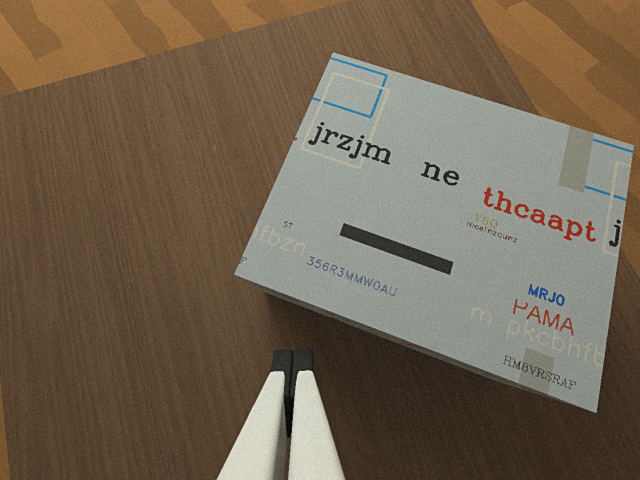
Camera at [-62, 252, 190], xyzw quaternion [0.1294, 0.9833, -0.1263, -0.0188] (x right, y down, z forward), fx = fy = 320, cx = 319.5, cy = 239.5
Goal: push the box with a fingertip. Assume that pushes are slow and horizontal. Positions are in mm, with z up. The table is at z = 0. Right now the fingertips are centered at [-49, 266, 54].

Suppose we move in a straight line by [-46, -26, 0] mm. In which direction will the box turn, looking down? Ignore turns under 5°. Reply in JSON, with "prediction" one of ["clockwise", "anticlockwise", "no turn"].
{"prediction": "no turn"}

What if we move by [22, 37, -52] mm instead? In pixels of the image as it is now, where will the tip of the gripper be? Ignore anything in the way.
[277, 440]

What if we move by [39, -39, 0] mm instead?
[181, 298]

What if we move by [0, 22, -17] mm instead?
[309, 415]

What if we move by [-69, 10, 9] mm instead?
[476, 348]

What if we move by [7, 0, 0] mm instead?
[278, 372]

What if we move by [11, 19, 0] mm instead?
[278, 427]

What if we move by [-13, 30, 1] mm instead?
[347, 440]

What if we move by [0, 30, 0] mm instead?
[313, 450]
